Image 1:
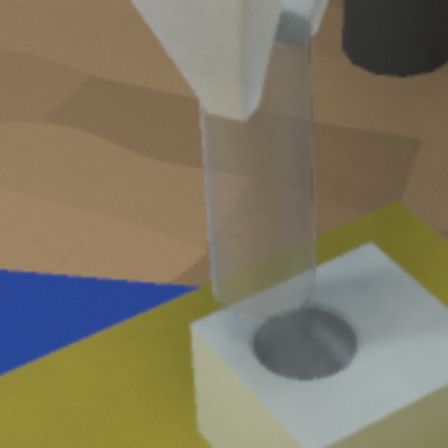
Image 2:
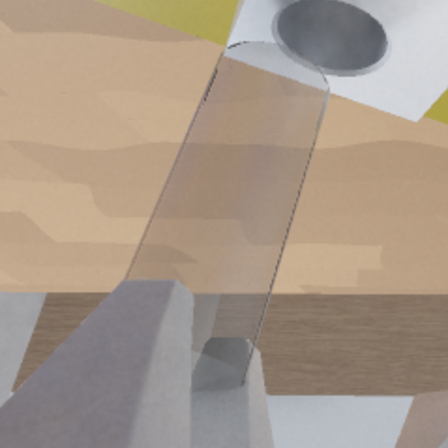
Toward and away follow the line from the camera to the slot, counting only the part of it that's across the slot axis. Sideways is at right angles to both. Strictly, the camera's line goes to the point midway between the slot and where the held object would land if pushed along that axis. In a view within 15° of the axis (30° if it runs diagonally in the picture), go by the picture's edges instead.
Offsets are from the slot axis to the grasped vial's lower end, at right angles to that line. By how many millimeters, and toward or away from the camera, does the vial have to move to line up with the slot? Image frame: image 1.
4.4 mm toward the camera.

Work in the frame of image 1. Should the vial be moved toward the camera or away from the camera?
toward the camera

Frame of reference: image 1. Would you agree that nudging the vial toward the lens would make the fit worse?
No

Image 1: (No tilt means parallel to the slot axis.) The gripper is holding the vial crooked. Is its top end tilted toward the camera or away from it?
away

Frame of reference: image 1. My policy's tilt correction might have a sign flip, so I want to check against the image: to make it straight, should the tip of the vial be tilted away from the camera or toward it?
The tip should be tilted away from the camera.

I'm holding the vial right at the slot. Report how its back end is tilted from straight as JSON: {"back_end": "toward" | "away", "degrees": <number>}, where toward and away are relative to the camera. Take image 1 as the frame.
{"back_end": "away", "degrees": 5}

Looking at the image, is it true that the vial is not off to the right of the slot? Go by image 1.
Yes

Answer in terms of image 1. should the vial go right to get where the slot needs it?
yes
